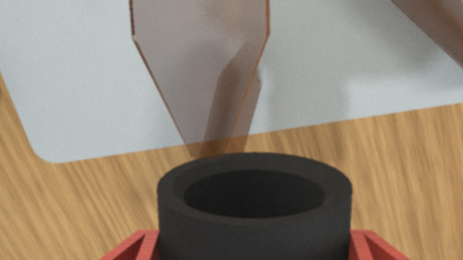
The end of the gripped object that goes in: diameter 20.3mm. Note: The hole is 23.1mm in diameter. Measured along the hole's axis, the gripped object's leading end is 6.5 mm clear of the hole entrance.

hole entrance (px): (254, 184)
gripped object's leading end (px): (207, 154)
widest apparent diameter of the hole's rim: 143 px
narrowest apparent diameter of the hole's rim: 53 px
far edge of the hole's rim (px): (252, 160)
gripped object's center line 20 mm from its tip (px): (200, 22)
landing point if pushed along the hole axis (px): (208, 193)
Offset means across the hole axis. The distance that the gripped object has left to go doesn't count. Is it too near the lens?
Yes
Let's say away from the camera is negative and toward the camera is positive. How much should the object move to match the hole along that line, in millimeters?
-3.3 mm
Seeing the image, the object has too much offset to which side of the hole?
The left
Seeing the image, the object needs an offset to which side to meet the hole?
The right
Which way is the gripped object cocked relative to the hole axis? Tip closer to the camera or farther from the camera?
closer
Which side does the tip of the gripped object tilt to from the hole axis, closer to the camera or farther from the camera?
closer
